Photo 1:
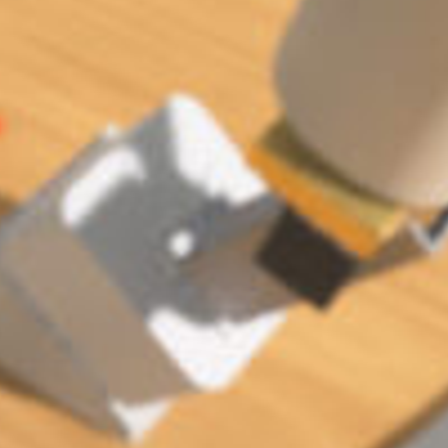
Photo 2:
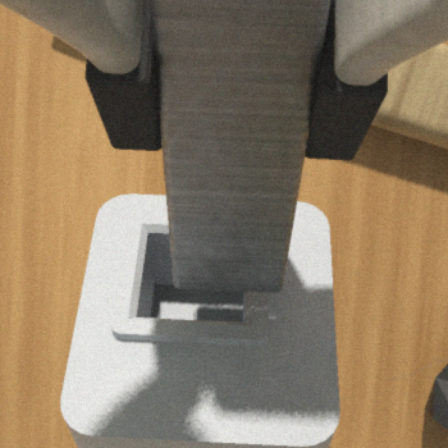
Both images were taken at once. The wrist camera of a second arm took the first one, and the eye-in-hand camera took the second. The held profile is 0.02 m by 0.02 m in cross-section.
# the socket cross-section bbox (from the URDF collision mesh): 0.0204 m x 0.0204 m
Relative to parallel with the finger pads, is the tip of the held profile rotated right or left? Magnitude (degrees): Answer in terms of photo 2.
0 degrees
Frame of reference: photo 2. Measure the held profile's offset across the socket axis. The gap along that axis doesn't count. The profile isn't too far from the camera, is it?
Yes, it is.
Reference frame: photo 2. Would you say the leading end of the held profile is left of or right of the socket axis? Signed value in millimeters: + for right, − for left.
7
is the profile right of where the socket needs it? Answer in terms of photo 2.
yes
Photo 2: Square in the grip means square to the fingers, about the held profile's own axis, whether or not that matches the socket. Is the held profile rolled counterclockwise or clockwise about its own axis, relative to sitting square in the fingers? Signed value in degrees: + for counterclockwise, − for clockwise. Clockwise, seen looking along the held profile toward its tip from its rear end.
0
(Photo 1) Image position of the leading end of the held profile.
(231, 267)
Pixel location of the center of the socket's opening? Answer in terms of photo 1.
(227, 249)
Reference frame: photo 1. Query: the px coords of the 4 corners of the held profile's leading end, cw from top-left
(227, 205), (282, 273), (234, 331), (176, 260)
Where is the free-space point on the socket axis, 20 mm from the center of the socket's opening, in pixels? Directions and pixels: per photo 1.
(281, 225)
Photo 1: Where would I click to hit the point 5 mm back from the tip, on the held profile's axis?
(244, 262)
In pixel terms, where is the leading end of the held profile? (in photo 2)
(229, 246)
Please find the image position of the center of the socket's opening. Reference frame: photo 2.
(194, 271)
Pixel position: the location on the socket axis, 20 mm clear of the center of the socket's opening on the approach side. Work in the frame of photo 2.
(191, 203)
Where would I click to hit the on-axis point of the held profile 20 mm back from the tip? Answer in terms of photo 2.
(232, 171)
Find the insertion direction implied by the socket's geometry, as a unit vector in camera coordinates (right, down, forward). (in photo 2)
[-0.01, 0.55, 0.83]
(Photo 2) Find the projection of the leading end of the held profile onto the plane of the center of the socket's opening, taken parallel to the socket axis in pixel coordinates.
(228, 265)
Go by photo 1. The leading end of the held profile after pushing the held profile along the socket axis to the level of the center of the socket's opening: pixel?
(215, 274)
